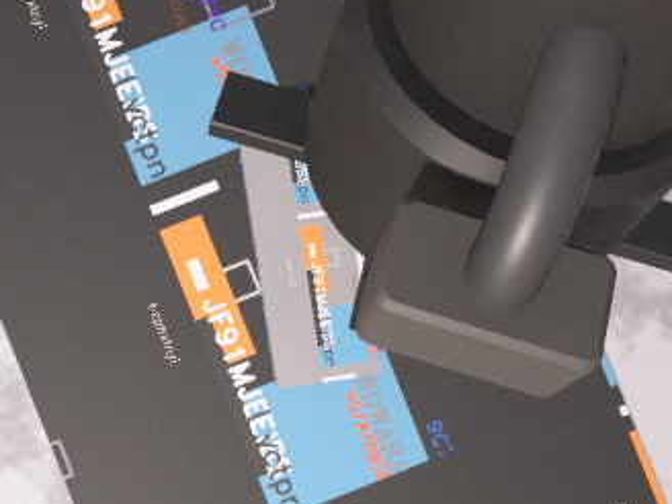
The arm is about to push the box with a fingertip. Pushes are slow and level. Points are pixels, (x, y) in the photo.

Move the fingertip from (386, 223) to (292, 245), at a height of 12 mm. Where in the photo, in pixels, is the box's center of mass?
(307, 258)

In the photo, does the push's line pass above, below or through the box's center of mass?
Above it

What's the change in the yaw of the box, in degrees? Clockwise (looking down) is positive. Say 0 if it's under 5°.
-26
